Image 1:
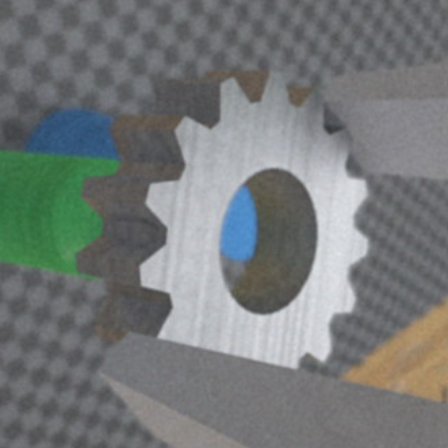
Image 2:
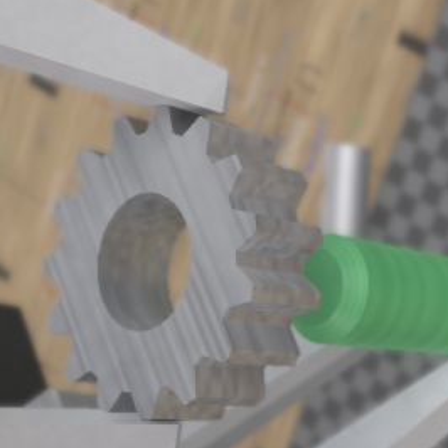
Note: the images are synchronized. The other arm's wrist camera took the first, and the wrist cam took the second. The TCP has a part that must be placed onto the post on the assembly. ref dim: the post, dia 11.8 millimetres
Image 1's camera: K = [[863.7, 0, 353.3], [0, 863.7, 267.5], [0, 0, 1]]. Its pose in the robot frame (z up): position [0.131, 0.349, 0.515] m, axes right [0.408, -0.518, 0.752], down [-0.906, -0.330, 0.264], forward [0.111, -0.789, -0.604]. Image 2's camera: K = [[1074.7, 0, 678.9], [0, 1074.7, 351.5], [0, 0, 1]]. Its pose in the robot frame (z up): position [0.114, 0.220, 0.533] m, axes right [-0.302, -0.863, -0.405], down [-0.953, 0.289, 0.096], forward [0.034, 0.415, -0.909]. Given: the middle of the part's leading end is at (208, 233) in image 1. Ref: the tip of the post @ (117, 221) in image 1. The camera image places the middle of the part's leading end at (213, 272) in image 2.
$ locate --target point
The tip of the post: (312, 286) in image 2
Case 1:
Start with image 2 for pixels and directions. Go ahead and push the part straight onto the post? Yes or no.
Yes. It's lined up and straight, so slide it straight on.
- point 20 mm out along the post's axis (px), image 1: (275, 242)
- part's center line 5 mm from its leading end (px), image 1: (250, 239)
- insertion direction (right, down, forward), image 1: [-0.81, -0.12, 0.58]
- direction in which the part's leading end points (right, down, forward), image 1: [-0.81, -0.12, 0.58]
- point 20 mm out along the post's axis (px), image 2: (139, 261)
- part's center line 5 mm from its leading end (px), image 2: (166, 265)
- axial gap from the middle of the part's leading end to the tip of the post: 12 mm
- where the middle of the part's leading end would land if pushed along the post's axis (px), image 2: (312, 286)
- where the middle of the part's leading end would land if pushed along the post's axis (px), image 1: (117, 221)
